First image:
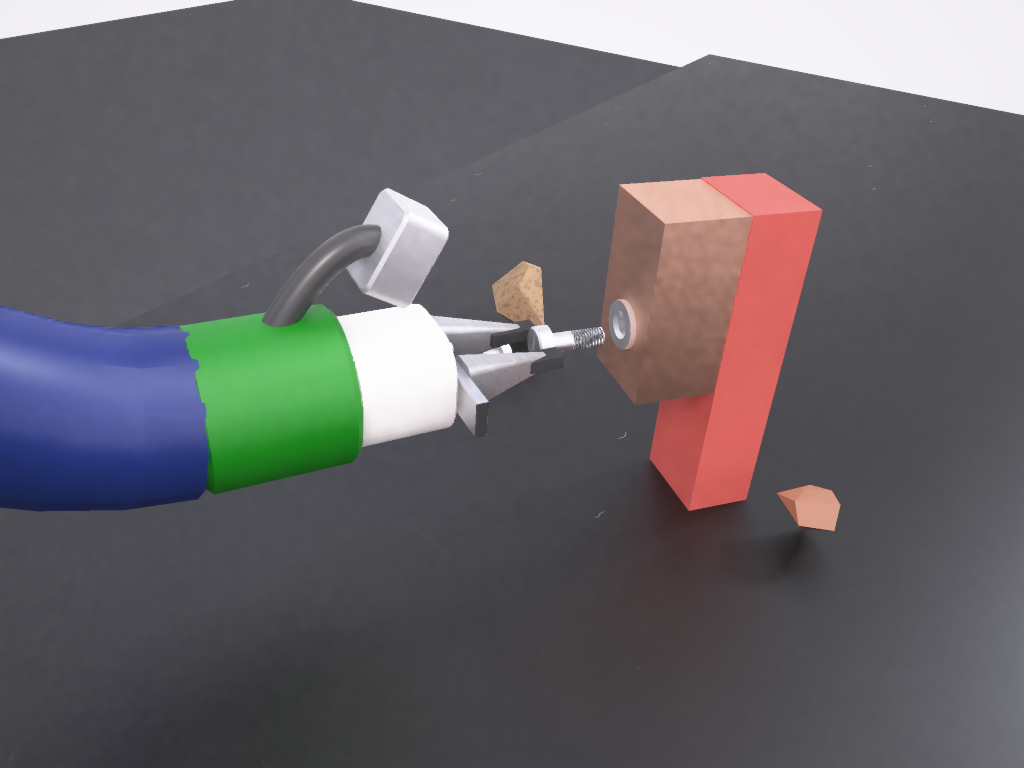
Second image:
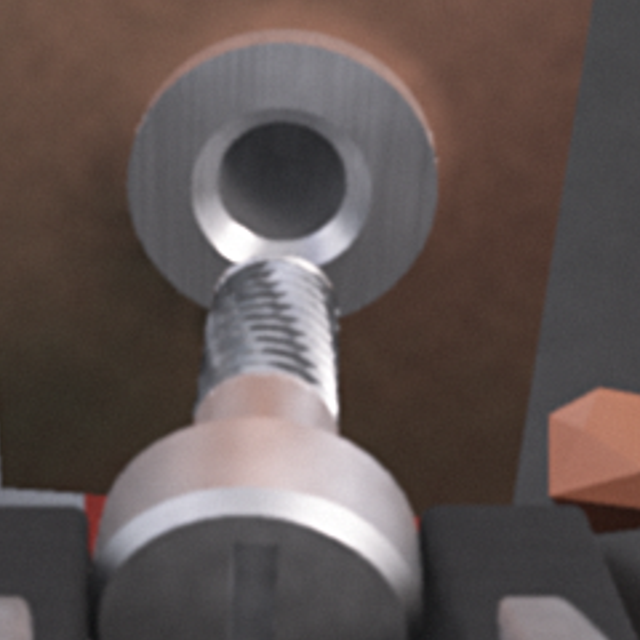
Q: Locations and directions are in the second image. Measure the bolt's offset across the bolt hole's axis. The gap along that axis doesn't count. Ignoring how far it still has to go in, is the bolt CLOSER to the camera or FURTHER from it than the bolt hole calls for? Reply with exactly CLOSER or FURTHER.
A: FURTHER
